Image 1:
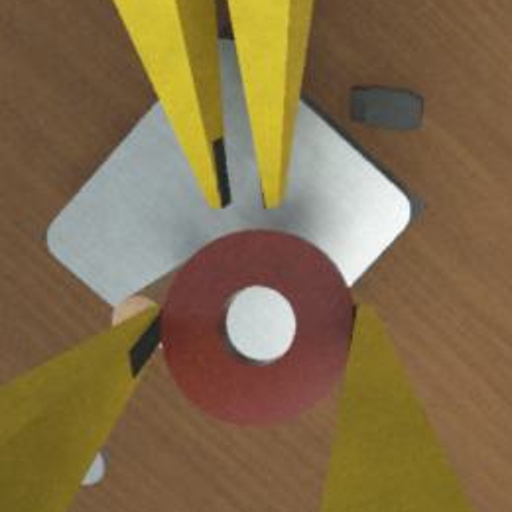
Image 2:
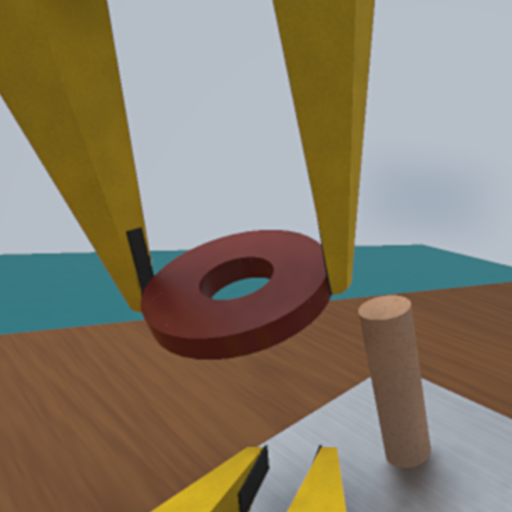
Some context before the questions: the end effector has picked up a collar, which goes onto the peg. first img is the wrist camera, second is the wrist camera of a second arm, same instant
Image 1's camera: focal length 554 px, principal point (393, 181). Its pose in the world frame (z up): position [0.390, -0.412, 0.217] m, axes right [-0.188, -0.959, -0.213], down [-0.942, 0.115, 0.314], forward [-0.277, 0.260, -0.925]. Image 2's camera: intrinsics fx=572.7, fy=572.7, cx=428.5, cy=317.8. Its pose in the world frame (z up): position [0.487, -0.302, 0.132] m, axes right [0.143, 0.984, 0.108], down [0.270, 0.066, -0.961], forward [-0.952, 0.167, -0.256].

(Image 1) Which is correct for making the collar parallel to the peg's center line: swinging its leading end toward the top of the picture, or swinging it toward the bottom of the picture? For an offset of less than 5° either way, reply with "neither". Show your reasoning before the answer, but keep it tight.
Leading end at (263, 321)
10 mm back along its center line: (254, 327)
If it were straight, that would be at (254, 334)
The difference has a component of 6.8 px toward the top of the picture
At about 3.52 px/mm, that's 6.8 / 3.52 = 1.9 mm
Its back end leans asin(1.9 / 10) = 11° that way, so its leading end points toward the bottom of the picture
Answer: up
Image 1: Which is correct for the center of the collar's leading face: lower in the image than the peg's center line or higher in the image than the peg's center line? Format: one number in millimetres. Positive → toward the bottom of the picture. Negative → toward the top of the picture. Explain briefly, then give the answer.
Leading end at (263, 321), peg at (138, 321)
Gap along the axis ≈ 8.5 mm
Pushed straight on, it lands at (270, 312)
Its miss has a component of 9.7 px toward the top of the picture
Scale that way ≈ 3.15 px/mm
Offset = 9.7 / 3.15 = 3.1 mm
Answer: -3.1
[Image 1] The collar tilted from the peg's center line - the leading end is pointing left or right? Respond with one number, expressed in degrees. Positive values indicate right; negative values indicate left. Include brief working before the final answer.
Leading end at (263, 321)
10 mm back along its center line: (254, 327)
If it were straight, that would be at (254, 334)
The difference has a component of 0.5 px left
At about 3.62 px/mm, that's 0.5 / 3.62 = 0.1 mm
Its back end leans asin(0.1 / 10) = 1° that way, so its leading end points right
Answer: 1
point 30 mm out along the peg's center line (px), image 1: (83, 362)
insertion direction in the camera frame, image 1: [0.01, -0.09, 1.00]
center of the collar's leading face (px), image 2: (244, 298)
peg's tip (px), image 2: (384, 307)
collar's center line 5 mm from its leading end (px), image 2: (239, 285)
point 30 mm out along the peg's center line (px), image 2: (369, 213)
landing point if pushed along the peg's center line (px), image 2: (251, 323)
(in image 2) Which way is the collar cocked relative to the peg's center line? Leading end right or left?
right
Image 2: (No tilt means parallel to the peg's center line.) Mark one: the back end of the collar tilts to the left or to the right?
left
